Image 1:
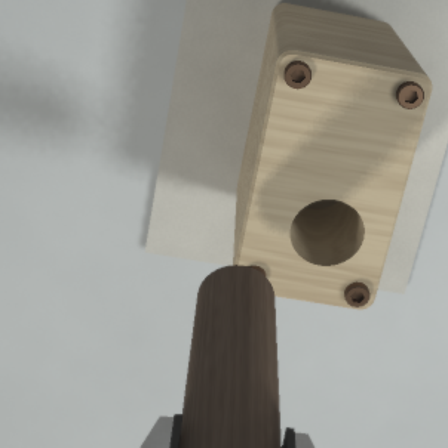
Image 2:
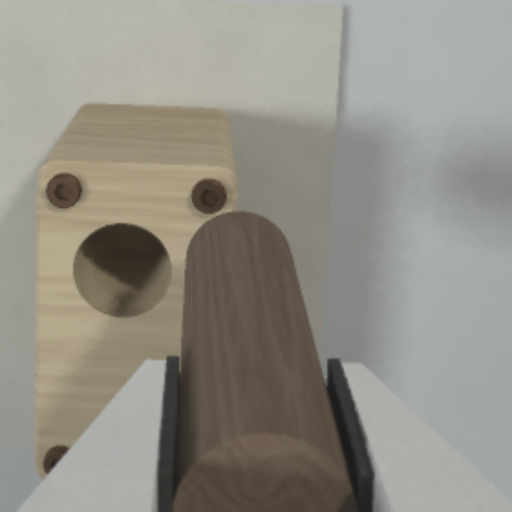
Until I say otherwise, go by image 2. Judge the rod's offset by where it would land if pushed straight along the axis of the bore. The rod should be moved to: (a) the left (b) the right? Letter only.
a
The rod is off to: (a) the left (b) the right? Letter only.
b
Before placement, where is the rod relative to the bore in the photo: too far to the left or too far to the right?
It's too far to the right.
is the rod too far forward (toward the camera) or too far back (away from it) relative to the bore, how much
too far forward, 11.2 mm
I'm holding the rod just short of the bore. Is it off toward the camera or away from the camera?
It's off toward the camera.
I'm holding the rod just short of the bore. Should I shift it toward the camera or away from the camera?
I should shift it away from the camera.
